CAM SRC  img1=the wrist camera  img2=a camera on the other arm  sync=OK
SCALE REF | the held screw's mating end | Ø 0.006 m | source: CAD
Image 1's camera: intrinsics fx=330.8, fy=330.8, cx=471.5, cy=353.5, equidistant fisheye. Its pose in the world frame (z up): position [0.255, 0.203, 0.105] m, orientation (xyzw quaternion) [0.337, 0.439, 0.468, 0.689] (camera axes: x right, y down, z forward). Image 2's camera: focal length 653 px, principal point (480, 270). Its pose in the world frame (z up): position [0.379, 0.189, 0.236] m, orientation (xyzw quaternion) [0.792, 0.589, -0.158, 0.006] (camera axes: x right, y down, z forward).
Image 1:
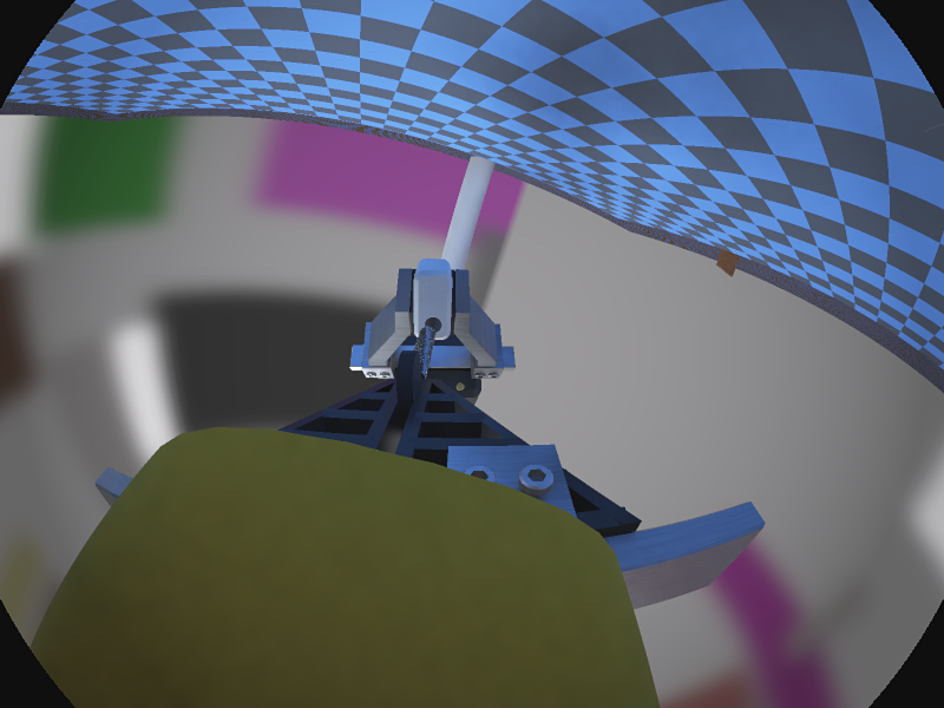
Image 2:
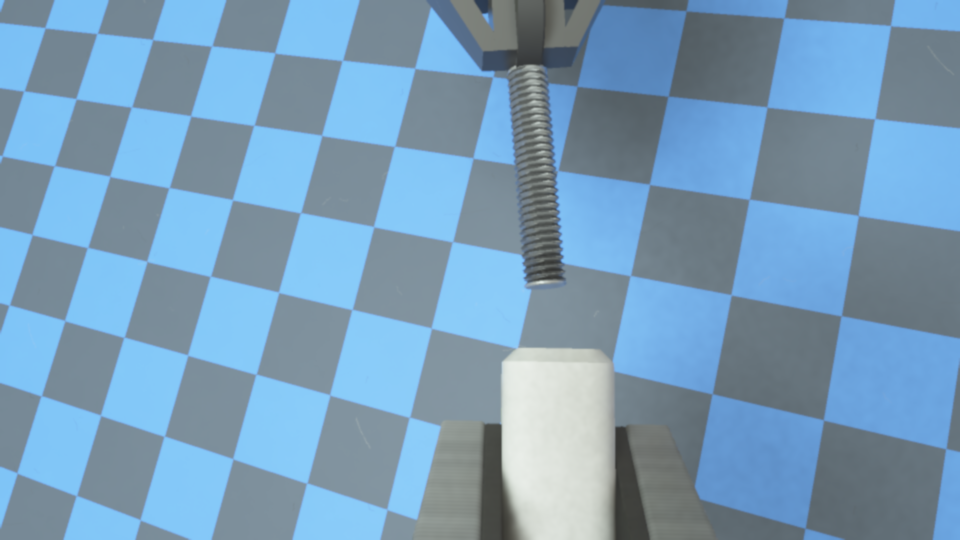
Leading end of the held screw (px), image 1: (427, 333)
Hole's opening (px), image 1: (433, 325)
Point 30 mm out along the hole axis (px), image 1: (432, 363)
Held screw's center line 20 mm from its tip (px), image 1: (420, 359)
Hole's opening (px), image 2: (558, 349)
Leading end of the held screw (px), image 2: (545, 286)
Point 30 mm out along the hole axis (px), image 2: (559, 135)
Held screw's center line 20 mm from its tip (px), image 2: (533, 147)
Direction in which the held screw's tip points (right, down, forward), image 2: [0.07, 0.98, -0.16]
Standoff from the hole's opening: 8.5 mm
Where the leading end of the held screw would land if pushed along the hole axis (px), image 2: (544, 349)
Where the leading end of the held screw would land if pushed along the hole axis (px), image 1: (428, 324)
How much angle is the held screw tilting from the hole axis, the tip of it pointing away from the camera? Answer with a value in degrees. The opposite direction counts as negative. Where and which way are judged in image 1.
+1
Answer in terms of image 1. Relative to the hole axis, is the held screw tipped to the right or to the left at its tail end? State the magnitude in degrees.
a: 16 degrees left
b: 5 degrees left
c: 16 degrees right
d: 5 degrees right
b
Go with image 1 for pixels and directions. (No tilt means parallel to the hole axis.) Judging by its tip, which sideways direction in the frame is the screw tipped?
Right
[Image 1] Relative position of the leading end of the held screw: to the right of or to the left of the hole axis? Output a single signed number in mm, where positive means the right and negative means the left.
-1.8
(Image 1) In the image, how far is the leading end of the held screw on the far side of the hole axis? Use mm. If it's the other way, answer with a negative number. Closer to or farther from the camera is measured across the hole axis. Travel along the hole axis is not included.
-0.2
